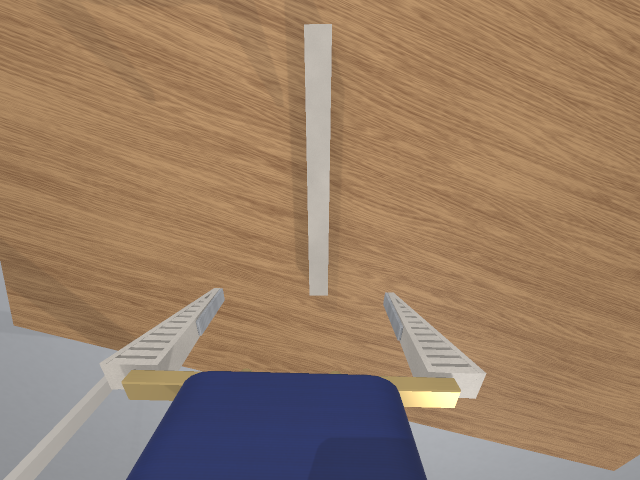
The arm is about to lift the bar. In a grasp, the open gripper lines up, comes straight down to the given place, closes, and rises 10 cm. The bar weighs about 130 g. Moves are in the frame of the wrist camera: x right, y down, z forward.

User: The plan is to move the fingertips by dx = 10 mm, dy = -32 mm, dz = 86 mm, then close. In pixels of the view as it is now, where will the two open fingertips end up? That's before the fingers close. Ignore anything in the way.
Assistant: (268, 243) and (369, 246)

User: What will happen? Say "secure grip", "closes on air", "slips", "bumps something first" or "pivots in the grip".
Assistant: closes on air
